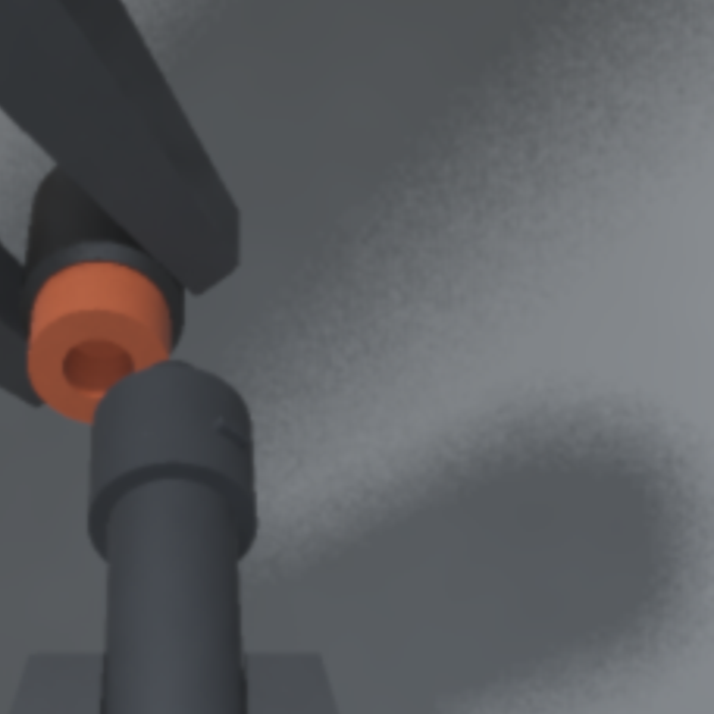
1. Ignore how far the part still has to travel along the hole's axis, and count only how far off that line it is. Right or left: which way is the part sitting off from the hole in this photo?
right

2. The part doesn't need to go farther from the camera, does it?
Yes, it does.
